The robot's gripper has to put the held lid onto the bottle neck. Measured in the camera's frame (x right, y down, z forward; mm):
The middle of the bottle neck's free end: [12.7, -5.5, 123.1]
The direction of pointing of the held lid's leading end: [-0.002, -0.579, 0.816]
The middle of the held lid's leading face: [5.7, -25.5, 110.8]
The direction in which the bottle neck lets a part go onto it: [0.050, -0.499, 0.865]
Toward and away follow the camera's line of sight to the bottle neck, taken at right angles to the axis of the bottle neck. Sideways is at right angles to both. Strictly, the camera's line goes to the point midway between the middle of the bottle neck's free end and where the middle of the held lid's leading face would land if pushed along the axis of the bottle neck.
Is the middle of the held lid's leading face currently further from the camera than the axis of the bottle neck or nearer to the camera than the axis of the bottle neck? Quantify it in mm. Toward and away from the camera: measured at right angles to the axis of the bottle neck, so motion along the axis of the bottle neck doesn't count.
24.0 mm nearer

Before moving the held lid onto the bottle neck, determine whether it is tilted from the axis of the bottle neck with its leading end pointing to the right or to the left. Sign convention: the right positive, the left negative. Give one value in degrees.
-3

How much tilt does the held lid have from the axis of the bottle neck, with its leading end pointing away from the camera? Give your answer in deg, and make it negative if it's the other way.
-6

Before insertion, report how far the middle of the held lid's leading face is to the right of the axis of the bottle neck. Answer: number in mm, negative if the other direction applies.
-5.1
